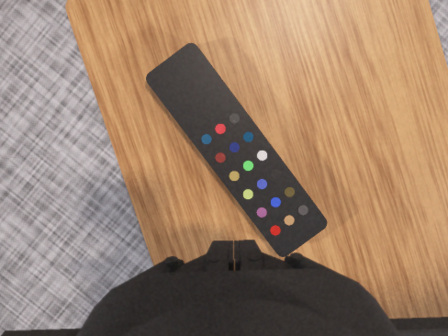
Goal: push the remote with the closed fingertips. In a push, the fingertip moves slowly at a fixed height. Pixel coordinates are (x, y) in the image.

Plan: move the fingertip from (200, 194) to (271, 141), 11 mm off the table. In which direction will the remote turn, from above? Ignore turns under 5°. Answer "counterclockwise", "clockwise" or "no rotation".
counterclockwise
